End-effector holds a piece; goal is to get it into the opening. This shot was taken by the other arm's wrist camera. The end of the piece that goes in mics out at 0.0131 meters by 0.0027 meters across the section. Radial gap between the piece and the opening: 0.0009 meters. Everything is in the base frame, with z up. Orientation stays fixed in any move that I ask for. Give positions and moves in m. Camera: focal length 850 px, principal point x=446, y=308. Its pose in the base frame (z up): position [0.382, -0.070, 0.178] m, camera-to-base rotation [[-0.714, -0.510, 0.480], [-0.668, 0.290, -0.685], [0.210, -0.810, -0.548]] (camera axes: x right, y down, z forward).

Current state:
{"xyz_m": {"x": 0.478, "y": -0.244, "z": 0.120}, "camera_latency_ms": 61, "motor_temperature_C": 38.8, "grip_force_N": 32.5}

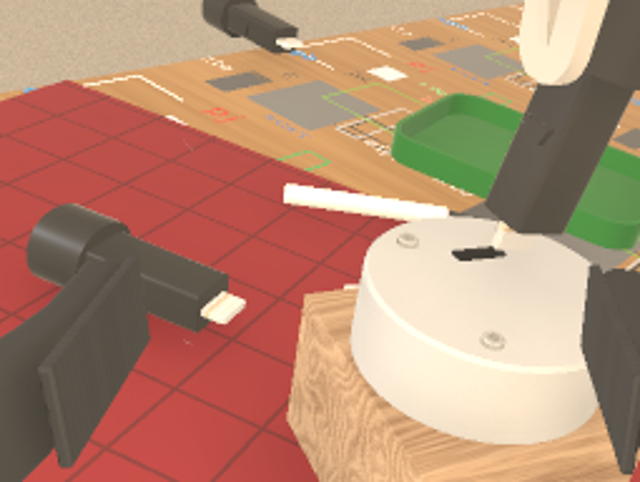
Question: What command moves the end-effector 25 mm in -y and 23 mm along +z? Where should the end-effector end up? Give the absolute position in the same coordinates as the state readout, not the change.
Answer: {"x": 0.478, "y": -0.269, "z": 0.143}
